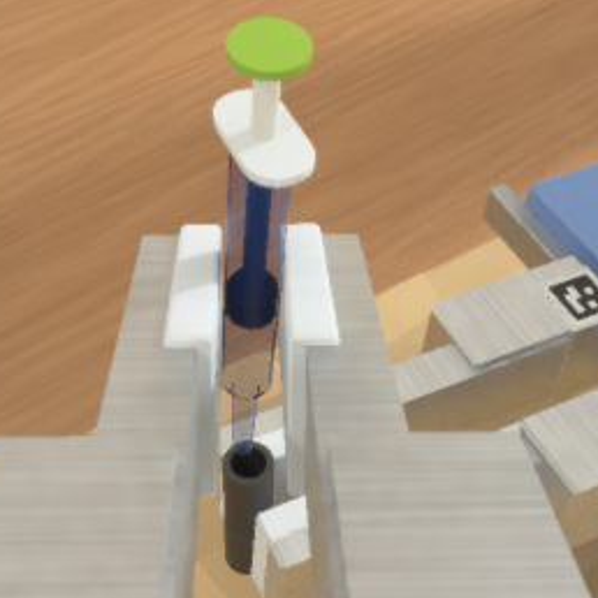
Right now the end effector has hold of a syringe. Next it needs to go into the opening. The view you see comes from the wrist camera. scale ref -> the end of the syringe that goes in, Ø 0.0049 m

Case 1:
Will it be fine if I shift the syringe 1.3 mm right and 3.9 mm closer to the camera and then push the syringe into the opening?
Not yet. That move goes the wrong way. Swing the syringe's rear end 2° left and 3° farther from the camera, pivoting on its leading end. Shift the syringe 1.3 mm right and 3.9 mm farther from the camera. Then push it straight in.
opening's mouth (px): [248, 462]
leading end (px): [241, 445]
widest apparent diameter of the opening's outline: 37 px
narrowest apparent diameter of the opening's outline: 32 px
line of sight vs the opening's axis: 33°
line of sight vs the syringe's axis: 31°
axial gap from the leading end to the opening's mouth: 11.8 mm
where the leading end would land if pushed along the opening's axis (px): [241, 479]
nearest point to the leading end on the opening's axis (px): [248, 428]
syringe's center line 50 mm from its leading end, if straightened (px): [241, 265]
